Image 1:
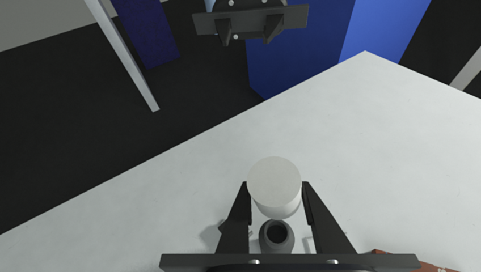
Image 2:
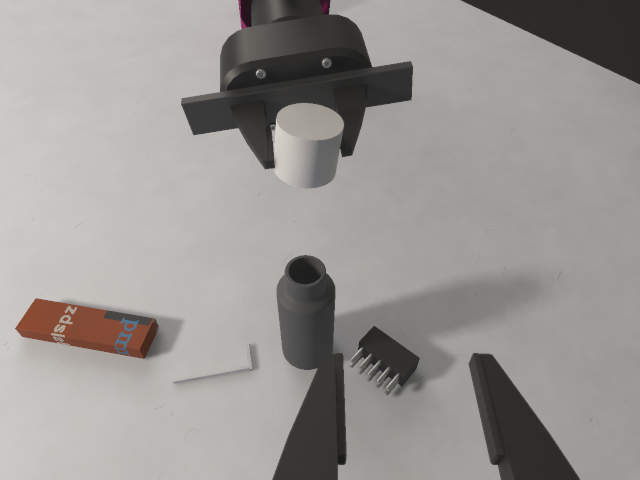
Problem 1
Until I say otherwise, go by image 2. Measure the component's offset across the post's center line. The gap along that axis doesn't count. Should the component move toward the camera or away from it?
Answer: away

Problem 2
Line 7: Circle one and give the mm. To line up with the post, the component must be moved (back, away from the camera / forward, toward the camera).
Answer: Back, away from the camera, 1 mm

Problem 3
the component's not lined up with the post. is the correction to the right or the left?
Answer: to the left

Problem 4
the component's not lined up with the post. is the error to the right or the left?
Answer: to the right

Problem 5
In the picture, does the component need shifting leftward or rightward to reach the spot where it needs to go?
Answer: It needs shifting leftward.

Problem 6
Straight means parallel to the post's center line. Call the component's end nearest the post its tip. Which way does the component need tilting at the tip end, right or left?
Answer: Right

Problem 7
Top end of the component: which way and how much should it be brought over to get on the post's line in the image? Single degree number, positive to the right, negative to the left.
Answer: -7°

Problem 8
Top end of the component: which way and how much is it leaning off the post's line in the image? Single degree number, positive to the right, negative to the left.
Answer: 7°

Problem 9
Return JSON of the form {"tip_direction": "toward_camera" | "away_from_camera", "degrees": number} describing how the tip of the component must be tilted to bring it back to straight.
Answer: {"tip_direction": "away_from_camera", "degrees": 4}

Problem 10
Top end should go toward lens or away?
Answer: toward
